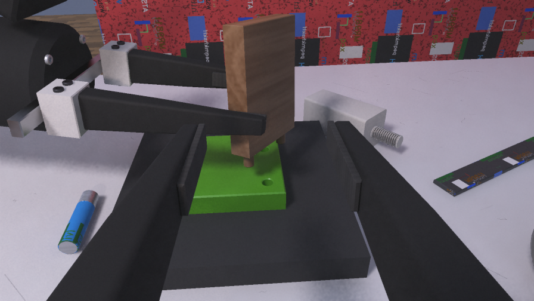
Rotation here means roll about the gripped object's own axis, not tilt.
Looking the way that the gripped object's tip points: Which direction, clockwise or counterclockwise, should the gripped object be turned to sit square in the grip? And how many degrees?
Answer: counterclockwise, 25.9°
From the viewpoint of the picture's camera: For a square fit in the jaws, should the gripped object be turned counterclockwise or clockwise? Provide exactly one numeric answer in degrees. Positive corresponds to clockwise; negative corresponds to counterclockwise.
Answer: -25.9
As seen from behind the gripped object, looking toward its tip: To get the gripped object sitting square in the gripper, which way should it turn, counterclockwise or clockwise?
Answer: counterclockwise
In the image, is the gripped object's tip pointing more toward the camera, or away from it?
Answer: away
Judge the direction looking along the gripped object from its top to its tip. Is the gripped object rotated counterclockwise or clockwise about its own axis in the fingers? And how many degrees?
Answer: clockwise, 25.9°
